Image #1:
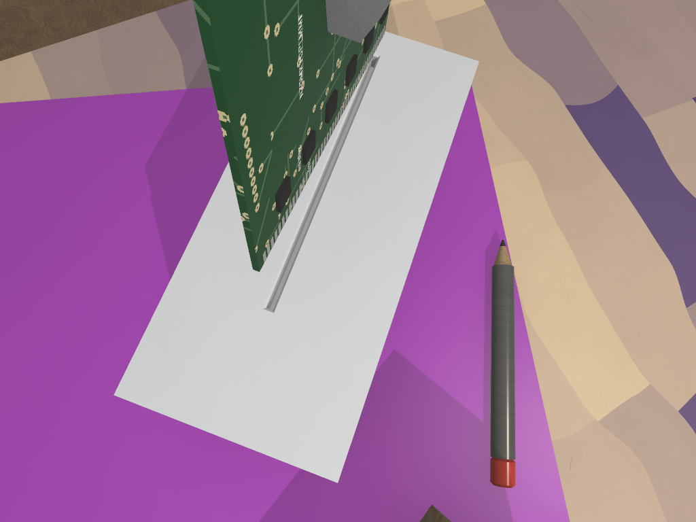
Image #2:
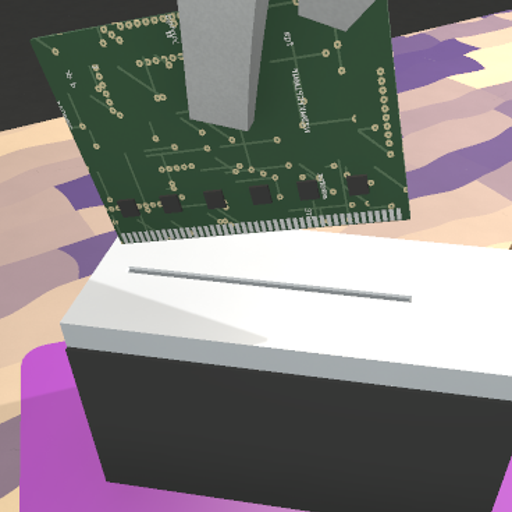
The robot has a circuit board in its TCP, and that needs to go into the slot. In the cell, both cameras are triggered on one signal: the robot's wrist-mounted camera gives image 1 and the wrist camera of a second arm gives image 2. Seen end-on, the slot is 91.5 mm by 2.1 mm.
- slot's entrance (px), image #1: (327, 170)
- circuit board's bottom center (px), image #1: (330, 131)
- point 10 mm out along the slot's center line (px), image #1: (326, 153)
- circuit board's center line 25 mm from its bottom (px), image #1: (336, 48)
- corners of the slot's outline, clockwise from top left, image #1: (370, 58), (376, 60), (275, 303), (268, 301)
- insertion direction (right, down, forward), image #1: [-0.03, 0.28, 0.96]
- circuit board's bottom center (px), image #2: (257, 231)
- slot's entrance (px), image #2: (265, 283)
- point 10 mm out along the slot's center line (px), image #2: (264, 257)
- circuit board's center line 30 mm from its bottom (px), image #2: (230, 137)
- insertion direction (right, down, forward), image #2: [-0.01, 0.75, 0.66]
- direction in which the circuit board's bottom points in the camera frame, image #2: [0.21, 0.74, 0.64]
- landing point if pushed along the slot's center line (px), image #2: (259, 282)
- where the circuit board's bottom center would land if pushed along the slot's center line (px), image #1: (330, 165)
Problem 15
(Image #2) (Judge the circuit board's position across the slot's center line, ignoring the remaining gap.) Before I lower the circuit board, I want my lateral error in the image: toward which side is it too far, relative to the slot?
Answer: The left.
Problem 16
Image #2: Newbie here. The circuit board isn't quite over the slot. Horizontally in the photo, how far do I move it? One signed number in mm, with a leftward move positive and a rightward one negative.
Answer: -1.9 mm
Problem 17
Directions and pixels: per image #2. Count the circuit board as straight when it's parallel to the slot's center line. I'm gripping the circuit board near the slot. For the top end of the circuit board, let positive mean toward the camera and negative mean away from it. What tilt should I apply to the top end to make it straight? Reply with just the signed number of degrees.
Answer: 2
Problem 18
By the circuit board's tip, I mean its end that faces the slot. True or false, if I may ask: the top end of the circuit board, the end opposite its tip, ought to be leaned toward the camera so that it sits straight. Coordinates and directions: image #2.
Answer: True
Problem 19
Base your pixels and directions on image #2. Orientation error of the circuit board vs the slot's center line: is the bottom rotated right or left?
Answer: right
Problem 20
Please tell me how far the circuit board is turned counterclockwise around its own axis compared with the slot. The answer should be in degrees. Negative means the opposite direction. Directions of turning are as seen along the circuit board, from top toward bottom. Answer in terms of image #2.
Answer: -1
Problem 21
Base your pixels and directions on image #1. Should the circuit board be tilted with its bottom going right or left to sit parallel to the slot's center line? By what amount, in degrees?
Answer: right, 3°
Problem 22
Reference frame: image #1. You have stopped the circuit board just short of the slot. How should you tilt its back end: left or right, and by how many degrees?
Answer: Left, 3°
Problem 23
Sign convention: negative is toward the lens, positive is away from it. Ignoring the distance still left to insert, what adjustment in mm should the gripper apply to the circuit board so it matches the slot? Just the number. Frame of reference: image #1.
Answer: -1.7
